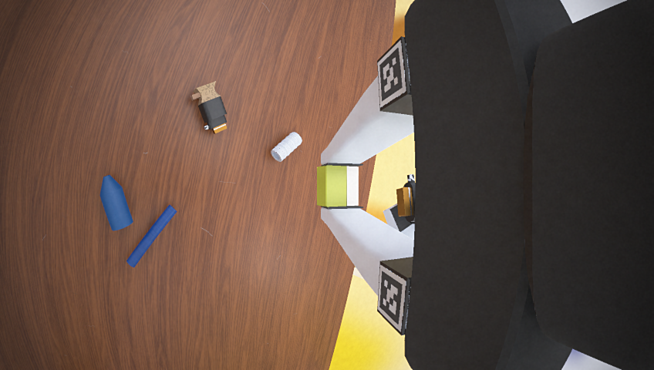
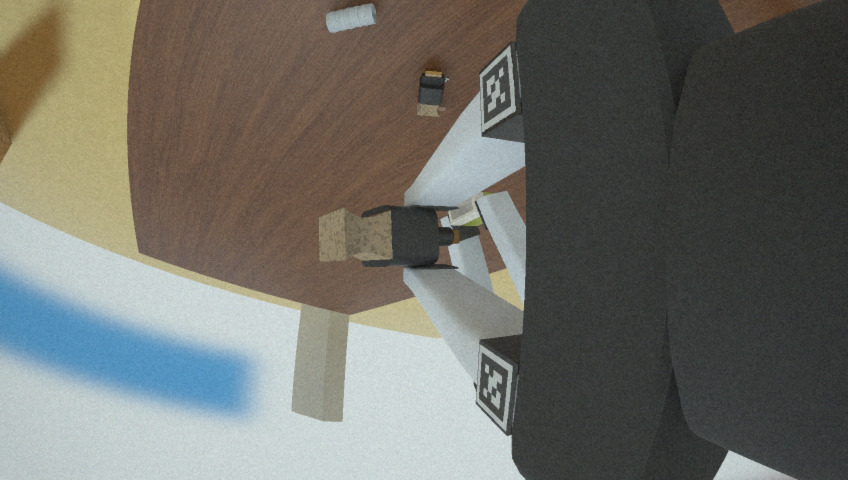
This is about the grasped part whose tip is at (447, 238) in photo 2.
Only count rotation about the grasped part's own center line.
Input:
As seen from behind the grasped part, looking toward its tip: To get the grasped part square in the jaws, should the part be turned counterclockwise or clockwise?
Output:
clockwise
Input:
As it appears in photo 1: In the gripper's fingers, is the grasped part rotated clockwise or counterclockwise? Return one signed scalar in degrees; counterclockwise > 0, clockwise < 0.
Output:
-5.0
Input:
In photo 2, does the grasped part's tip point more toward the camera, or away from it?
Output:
away
